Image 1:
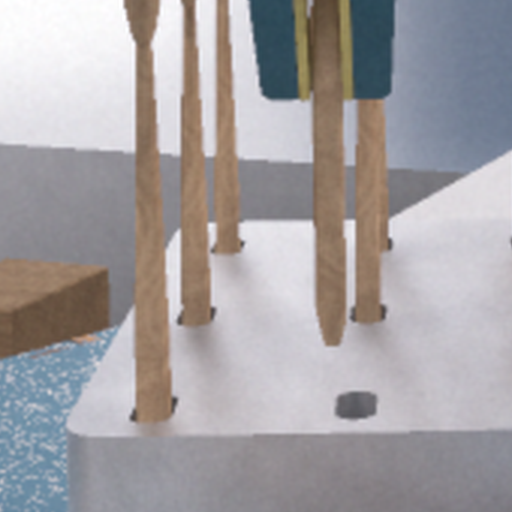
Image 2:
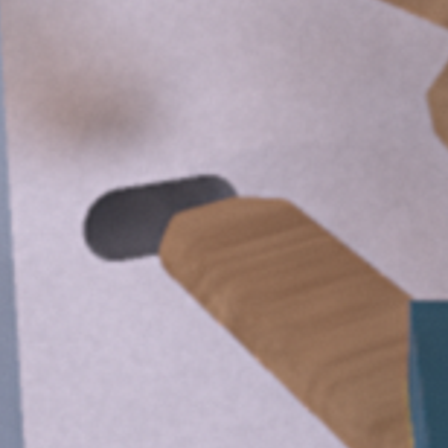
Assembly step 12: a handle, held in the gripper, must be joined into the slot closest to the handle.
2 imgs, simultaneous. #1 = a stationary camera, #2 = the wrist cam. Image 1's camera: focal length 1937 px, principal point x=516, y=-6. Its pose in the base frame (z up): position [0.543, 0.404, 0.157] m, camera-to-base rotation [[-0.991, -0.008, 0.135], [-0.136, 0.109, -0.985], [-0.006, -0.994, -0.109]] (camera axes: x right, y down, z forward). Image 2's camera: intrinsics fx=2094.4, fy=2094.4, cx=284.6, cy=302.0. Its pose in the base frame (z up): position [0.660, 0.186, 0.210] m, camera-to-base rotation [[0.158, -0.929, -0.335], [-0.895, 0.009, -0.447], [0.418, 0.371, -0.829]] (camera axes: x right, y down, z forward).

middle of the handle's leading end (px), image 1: x=331, y=340
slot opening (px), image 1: x=356, y=405
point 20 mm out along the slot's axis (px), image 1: x=354, y=278
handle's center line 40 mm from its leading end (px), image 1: x=327, y=83
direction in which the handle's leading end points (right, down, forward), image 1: [0.01, 0.99, 0.11]
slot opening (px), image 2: x=162, y=218
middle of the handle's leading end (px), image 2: x=209, y=219
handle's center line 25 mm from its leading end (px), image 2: x=354, y=346
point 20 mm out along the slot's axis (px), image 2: x=262, y=309
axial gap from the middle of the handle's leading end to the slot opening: 10 mm
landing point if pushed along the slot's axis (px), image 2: x=160, y=176
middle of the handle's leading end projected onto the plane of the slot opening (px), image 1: x=332, y=405

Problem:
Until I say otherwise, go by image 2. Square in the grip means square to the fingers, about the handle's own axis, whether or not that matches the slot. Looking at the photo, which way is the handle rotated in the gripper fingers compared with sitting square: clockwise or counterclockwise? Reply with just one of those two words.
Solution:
counterclockwise

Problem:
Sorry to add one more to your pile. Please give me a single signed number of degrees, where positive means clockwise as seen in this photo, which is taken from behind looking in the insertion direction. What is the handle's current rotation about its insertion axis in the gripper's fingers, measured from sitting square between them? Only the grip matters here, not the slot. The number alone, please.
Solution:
-7.1

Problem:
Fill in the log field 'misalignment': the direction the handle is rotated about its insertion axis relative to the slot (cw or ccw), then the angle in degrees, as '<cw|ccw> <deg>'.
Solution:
ccw 7.1

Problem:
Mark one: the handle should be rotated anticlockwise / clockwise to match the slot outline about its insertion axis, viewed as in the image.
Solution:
clockwise

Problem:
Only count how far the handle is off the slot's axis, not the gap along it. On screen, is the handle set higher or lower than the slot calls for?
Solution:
higher
